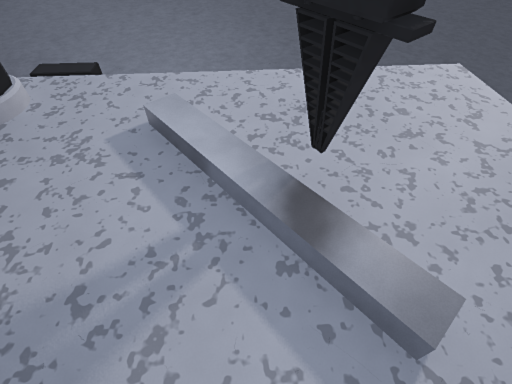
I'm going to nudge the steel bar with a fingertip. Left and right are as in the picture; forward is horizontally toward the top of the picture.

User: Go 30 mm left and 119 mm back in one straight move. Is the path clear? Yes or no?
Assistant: No
